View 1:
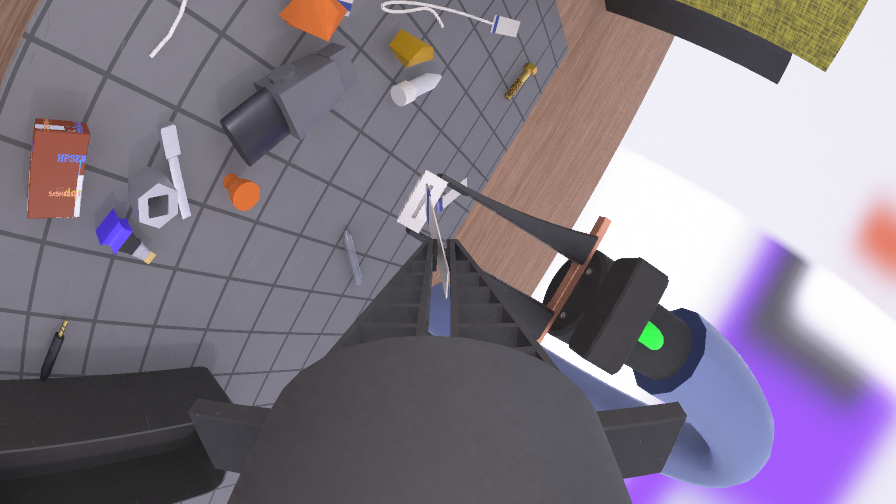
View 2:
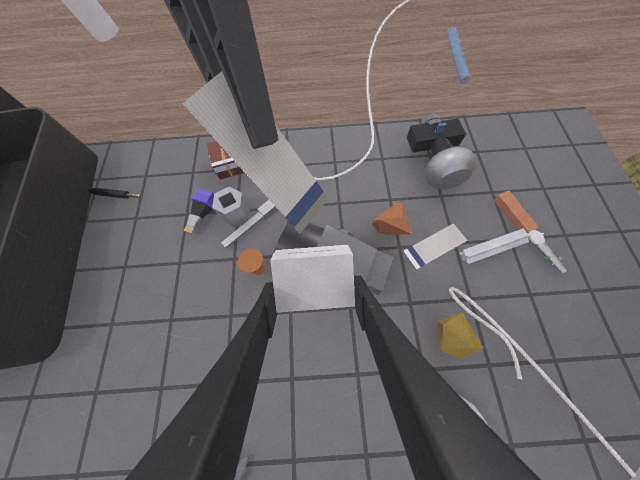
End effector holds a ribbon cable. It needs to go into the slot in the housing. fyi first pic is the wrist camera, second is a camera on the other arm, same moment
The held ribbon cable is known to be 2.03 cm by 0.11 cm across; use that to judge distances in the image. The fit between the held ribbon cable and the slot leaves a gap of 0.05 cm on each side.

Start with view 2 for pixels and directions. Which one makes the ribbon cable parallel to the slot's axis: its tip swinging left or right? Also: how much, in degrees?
30° left

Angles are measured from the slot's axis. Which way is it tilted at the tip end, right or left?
right

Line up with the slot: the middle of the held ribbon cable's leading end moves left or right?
left

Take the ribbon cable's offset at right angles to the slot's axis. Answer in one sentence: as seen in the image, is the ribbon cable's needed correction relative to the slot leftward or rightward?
Its needed correction is leftward.

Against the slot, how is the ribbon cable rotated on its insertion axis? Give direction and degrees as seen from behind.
Anticlockwise 35°

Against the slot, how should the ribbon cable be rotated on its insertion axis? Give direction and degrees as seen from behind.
Clockwise 35°

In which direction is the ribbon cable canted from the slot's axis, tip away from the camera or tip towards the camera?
away

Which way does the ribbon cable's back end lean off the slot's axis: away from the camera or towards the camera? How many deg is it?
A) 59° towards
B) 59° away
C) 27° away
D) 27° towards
D
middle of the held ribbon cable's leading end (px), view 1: (426, 198)
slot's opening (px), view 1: (422, 201)
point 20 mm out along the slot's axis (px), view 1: (425, 202)
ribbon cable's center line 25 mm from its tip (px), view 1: (434, 231)
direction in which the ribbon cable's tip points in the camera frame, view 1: [-0.19, -0.73, 0.65]
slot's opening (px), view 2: (311, 251)
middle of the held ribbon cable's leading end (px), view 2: (314, 215)
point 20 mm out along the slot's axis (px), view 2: (307, 205)
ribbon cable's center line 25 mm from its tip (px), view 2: (277, 169)
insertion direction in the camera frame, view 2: [0.07, 0.97, 0.22]
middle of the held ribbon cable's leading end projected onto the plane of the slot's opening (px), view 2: (317, 250)
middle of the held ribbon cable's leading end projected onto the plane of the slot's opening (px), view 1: (424, 198)

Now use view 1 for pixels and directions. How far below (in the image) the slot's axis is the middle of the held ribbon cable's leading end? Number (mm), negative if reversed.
-2.0

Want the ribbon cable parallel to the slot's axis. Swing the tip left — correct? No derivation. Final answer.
no

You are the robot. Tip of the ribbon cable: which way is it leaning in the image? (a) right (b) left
b
